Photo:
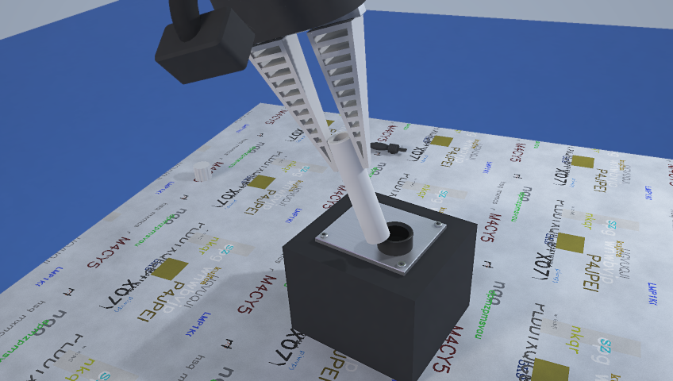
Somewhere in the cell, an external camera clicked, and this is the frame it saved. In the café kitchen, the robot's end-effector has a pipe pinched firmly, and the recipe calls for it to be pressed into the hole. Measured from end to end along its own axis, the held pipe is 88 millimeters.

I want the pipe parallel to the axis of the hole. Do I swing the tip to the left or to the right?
left
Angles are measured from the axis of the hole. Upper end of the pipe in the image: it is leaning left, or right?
left
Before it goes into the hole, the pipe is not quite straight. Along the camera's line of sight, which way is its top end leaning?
Away from the camera
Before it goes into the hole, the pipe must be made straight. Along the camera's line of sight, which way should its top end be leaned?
Toward the camera
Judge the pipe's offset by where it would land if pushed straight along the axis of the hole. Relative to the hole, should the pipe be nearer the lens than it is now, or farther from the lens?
Farther
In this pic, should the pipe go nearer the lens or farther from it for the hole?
Farther
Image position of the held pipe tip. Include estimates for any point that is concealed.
(377,236)
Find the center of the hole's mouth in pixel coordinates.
(395,231)
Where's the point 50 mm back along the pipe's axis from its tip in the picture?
(357,182)
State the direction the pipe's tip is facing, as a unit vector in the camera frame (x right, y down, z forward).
[0.33, 0.83, 0.45]
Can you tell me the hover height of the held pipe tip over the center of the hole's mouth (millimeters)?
3 mm
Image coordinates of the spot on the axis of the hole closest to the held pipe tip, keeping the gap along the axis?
(395,228)
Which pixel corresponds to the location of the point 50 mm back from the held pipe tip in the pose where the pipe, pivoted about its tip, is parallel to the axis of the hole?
(377,181)
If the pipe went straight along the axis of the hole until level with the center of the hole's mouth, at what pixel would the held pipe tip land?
(378,239)
